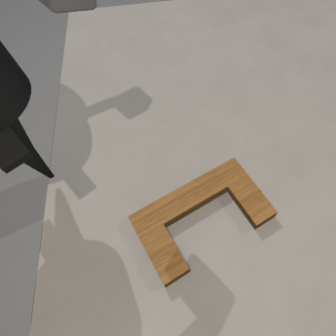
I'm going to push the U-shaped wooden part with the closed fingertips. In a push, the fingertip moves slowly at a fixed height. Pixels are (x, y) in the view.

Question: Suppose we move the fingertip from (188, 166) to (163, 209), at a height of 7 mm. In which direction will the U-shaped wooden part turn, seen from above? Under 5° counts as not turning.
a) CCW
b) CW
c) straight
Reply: a
